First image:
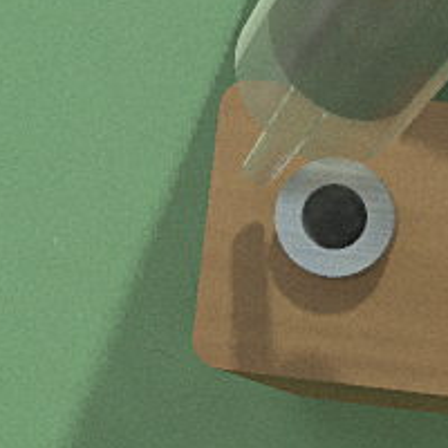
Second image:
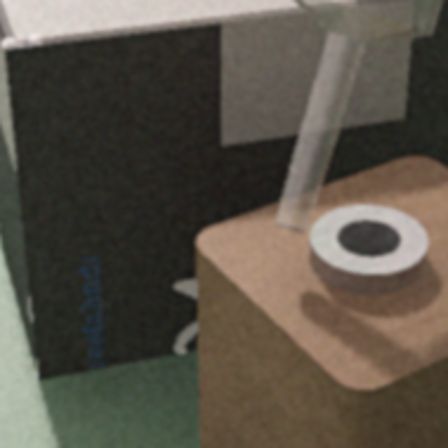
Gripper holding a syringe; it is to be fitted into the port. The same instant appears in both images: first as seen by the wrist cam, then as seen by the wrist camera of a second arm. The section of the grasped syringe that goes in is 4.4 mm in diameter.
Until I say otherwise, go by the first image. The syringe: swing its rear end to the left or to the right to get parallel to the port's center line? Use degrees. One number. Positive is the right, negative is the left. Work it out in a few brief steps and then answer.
Leading end at (259,170)
30 mm back along its center line: (339,58)
If it were straight, that would be at (168,98)
The difference has a component of 157.9 px to the right
At about 10.61 px/mm, that's 157.9 / 10.61 = 14.9 mm
Its rear end leans asin(14.9 / 30) = 30° that way, so its leading end points to the left
So: -30
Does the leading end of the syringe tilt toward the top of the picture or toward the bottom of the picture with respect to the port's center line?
down
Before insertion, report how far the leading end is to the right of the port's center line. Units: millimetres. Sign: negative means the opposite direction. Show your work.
Leading end at (259,170), port at (334,217)
Gap along the axis ≈ 2.3 mm
Pushed straight in, it lands at (264,175)
Its miss has a component of 69.5 px to the left
Scale that way ≈ 8.87 px/mm
Offset = 69.5 / 8.87 = 7.8 mm
So: -7.8
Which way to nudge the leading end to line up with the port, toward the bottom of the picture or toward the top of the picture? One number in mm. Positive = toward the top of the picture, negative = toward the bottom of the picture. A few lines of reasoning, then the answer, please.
Leading end at (259,170), port at (334,217)
Gap along the axis ≈ 2.3 mm
Pushed straight in, it lands at (264,175)
Its miss has a component of 41.7 px toward the top of the picture
Scale that way ≈ 8.87 px/mm
Offset = 41.7 / 8.87 = 4.7 mm
So: -4.7
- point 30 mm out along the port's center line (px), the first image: (259,154)
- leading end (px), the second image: (290,228)
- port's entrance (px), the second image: (369,238)
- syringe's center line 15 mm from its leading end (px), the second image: (329,99)
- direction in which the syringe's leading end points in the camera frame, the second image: [-0.29, 0.95, 0.11]
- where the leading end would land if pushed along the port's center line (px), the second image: (290,244)
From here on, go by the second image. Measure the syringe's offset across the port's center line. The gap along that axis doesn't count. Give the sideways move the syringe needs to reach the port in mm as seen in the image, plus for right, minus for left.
+8.9 mm
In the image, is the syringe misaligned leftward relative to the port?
Yes
